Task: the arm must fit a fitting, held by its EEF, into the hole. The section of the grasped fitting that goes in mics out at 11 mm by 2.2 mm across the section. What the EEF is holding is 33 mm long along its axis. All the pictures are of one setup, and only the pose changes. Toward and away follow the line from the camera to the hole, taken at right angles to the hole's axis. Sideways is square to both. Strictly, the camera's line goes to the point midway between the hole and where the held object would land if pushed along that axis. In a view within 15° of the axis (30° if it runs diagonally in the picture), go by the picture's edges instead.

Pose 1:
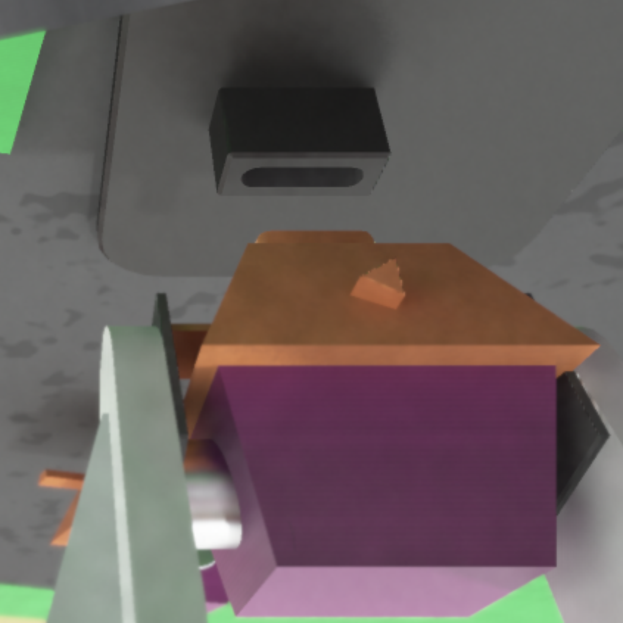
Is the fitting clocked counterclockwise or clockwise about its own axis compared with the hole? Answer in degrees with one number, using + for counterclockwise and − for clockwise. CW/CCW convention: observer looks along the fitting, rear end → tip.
0
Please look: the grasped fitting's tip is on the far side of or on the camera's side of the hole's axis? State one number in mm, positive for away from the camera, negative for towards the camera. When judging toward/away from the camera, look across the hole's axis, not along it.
0.0
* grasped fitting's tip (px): (313, 237)

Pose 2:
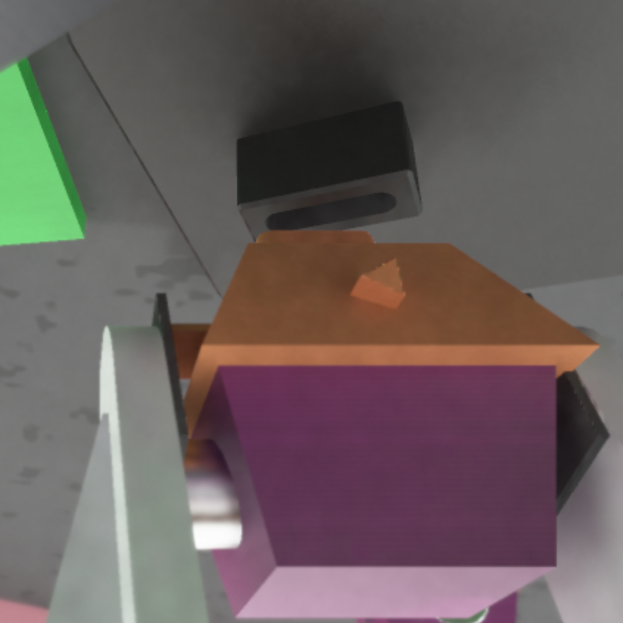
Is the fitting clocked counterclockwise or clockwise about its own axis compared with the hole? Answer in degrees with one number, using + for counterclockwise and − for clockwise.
-27
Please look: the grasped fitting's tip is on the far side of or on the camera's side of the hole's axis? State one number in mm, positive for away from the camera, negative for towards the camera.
1.6
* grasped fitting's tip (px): (313, 237)

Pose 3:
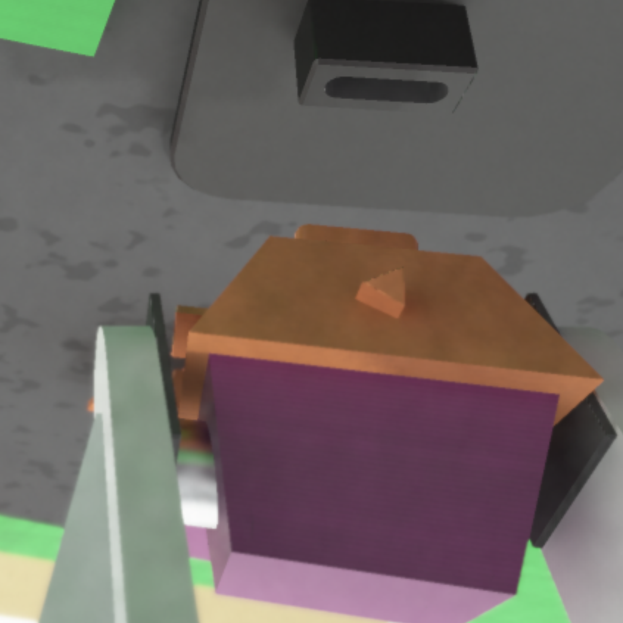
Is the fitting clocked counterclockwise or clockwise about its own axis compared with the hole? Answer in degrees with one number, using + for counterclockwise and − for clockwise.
5
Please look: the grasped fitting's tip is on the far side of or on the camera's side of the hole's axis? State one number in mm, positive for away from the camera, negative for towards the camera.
1.3
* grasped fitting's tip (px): (355, 234)

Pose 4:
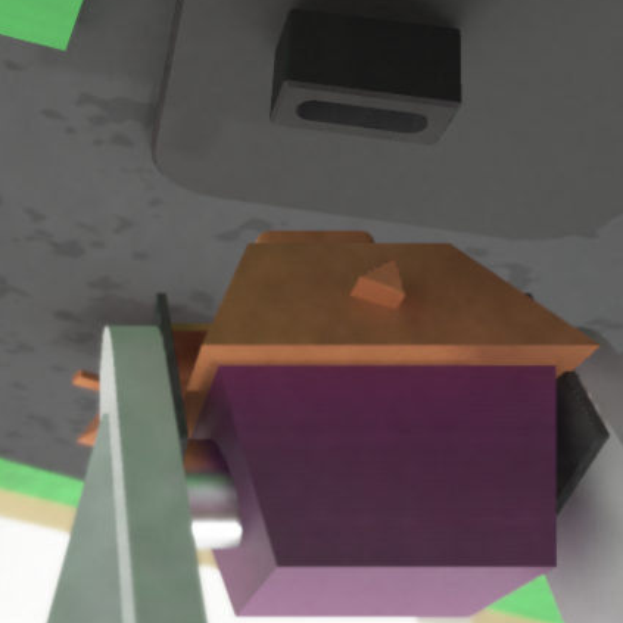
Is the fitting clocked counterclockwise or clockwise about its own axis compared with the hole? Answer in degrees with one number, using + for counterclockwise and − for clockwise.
-1
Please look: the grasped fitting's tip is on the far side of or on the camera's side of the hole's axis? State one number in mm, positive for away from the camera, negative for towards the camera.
5.7
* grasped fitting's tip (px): (313, 237)

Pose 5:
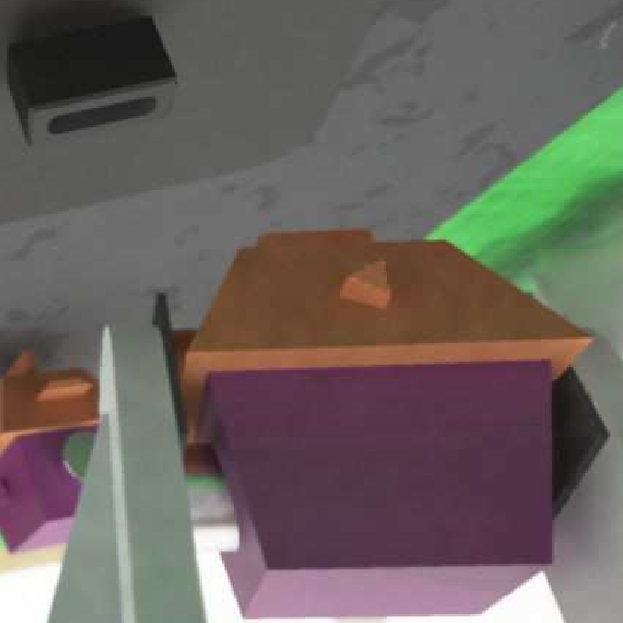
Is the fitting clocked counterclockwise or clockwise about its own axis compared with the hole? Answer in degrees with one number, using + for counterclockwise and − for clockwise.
5
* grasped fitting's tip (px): (314, 237)

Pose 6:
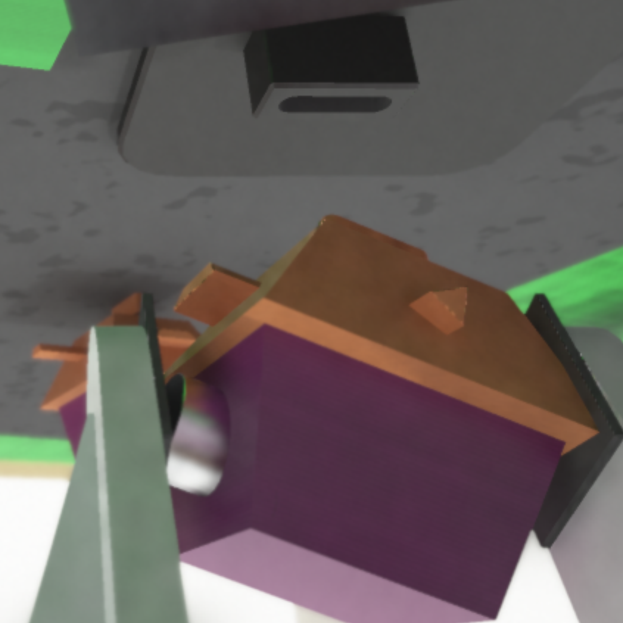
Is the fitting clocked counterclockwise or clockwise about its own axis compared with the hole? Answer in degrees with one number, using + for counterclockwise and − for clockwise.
-9
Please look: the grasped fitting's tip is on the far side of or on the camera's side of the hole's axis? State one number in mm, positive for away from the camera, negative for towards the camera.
-4.4
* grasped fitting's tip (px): (374, 237)

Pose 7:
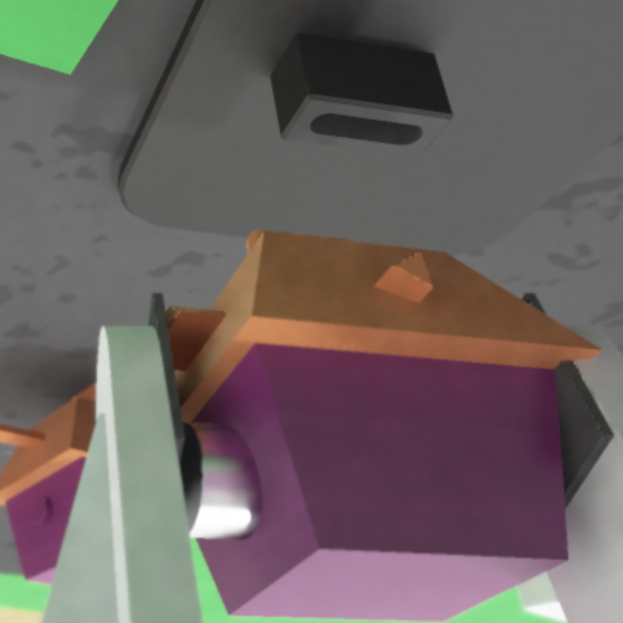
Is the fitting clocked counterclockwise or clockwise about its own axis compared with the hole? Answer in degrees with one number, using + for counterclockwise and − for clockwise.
-2
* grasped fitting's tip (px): (300, 241)
